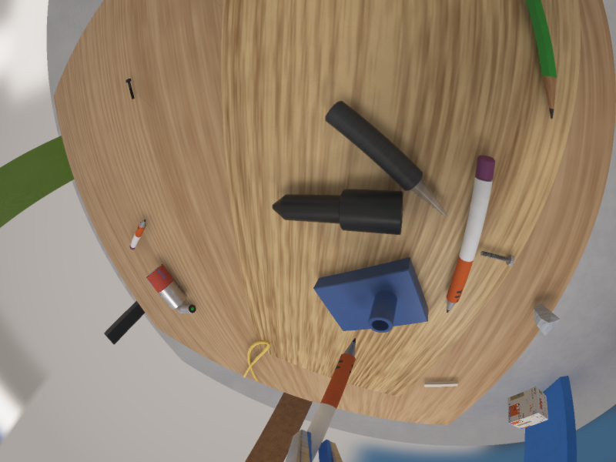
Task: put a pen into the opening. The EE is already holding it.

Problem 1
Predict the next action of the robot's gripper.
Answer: Shift the pen 13.9 mm right and 20.2 mm toward the camera. Then push it straight in.
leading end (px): (355, 338)
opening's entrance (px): (380, 325)
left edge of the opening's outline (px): (371, 323)
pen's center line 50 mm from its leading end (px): (330, 402)
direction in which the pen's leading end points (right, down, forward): [0.40, -0.50, 0.77]
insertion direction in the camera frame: [0.38, -0.51, 0.77]
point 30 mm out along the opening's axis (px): (369, 366)
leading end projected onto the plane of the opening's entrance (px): (355, 337)
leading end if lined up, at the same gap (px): (379, 327)
